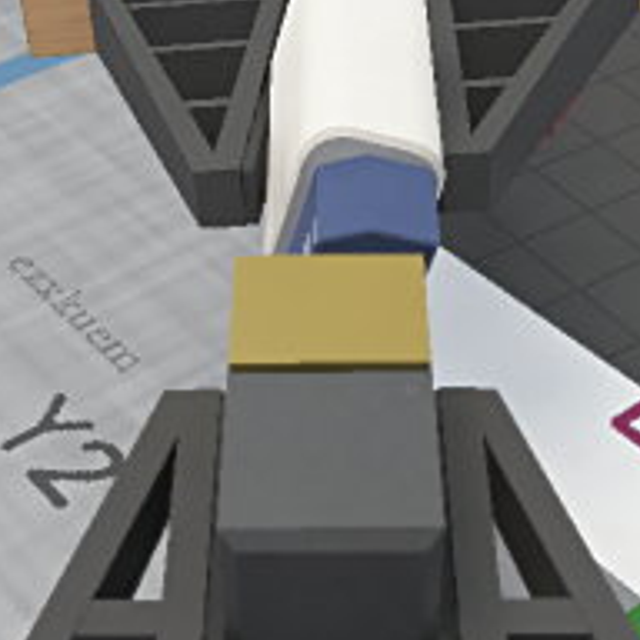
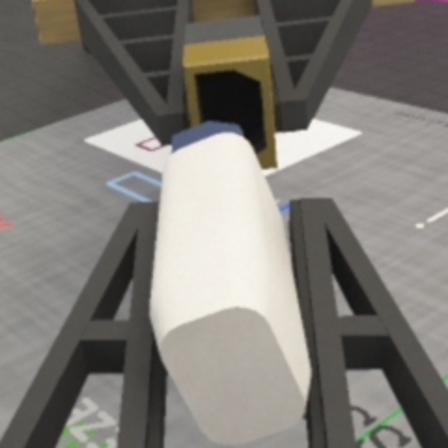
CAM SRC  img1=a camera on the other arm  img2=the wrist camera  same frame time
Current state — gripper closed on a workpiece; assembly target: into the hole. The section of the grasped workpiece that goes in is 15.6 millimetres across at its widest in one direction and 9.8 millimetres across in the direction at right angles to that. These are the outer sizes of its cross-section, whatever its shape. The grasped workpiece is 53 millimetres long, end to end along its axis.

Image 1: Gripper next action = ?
Turn the workpiece 17 degrees clockwise, as seen from its back end. Shift the workpiece 2 mm left and 4 mm to the near side. Then guide it straight in.

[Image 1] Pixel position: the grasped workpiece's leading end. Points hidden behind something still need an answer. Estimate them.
x=355, y=304

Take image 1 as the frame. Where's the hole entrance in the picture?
x=329, y=352

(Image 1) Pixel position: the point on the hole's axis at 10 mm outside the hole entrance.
x=329, y=272

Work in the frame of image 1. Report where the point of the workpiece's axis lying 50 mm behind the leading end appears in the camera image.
x=345, y=13

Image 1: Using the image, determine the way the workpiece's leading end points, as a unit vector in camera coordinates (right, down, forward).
[0.00, 0.70, -0.71]

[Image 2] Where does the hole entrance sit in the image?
x=231, y=118

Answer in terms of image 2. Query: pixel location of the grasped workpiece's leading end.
x=222, y=167

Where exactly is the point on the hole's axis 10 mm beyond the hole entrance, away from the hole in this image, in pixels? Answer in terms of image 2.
x=233, y=141

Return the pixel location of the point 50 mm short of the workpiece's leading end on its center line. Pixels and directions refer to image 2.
x=233, y=362

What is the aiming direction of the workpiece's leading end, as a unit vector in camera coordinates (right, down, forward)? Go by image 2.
[0.00, -0.48, 0.88]

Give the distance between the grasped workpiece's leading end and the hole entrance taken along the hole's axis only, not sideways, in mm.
11 mm

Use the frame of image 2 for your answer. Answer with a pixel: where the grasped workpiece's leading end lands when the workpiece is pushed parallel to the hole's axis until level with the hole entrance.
x=221, y=142

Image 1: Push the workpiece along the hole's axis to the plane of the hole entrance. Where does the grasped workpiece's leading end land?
x=357, y=388

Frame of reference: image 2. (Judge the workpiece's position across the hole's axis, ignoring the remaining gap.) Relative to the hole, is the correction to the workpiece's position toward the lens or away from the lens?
Toward the lens

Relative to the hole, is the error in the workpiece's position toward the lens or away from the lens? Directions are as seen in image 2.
Away from the lens
